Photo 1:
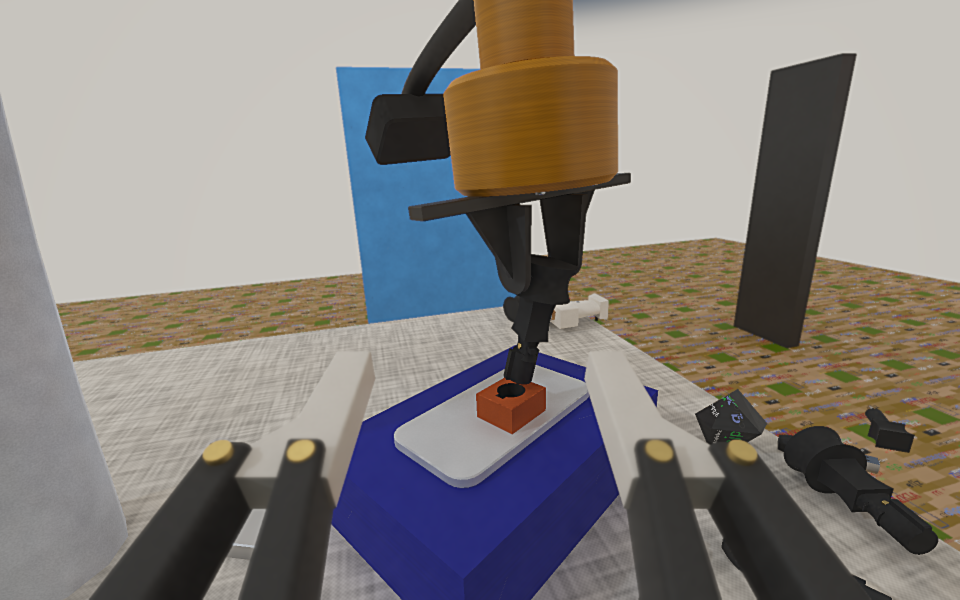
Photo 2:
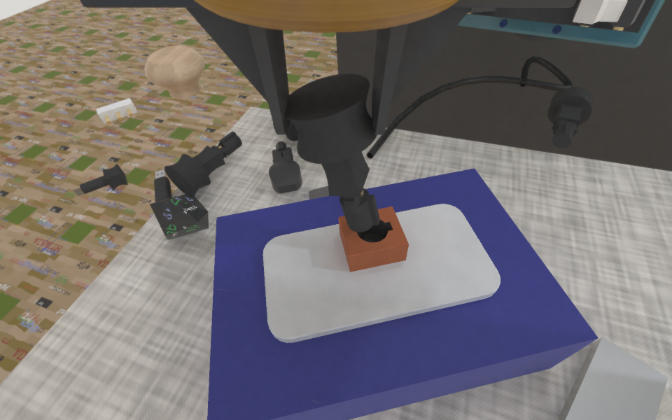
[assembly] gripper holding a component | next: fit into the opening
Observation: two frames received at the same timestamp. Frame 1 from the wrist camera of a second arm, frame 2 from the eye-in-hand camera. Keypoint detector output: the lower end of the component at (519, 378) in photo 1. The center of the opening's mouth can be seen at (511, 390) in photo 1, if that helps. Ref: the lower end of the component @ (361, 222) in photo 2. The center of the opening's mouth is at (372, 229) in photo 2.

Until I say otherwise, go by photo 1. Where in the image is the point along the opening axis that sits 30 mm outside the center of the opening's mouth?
(510, 340)
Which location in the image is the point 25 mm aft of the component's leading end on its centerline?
(528, 337)
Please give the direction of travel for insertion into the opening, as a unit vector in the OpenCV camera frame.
[0.04, 0.95, 0.30]
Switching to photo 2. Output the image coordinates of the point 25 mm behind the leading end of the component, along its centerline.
(350, 184)
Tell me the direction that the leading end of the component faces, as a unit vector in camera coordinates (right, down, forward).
[0.25, 0.71, 0.66]
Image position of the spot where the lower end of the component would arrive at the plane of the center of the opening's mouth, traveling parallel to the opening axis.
(361, 228)
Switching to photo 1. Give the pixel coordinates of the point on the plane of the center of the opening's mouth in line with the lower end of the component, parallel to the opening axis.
(519, 387)
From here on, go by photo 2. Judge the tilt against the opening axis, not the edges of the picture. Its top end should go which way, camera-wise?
Toward the camera.
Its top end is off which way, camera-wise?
Away from the camera.
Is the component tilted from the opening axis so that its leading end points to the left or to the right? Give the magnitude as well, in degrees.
Right, 12 deg
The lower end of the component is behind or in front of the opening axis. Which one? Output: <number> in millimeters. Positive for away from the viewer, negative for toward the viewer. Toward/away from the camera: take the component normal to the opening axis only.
0.3
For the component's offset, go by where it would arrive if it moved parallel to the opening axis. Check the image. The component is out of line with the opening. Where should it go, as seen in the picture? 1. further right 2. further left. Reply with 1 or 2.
1
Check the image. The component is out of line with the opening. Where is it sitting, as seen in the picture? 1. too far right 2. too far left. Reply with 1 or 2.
2
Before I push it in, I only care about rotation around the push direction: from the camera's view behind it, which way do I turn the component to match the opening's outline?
Counterclockwise
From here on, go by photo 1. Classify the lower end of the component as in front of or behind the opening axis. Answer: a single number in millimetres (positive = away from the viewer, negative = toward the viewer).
2.8
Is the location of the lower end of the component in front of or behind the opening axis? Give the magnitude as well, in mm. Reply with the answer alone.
Behind, 2.8 mm
